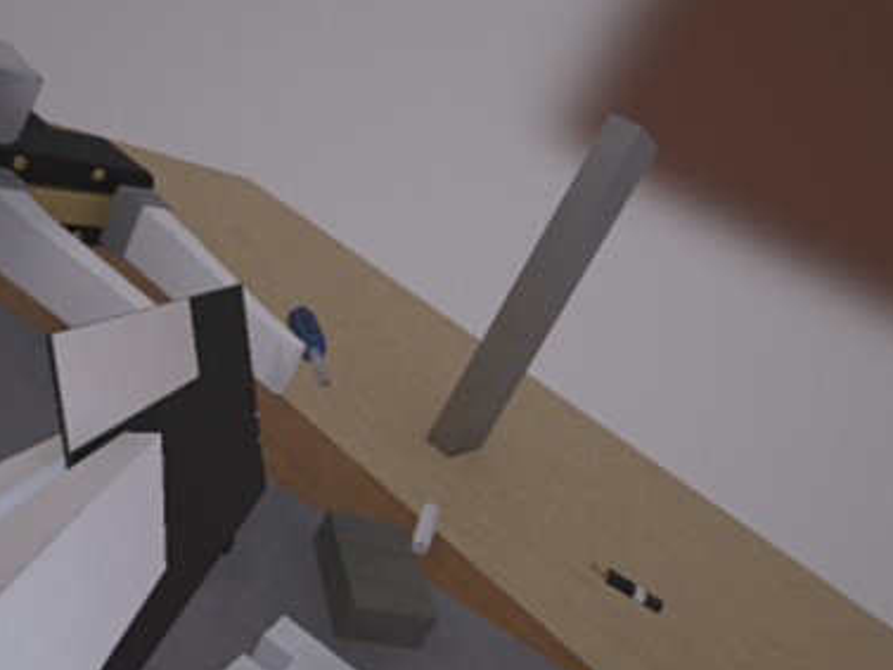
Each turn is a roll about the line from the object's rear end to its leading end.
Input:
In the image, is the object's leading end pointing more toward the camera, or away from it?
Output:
Away
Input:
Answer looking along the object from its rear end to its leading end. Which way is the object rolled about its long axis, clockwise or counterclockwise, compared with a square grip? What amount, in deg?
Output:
Counterclockwise, 6°
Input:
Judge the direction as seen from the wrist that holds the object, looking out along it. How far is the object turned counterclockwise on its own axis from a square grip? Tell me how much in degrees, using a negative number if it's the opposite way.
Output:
+6
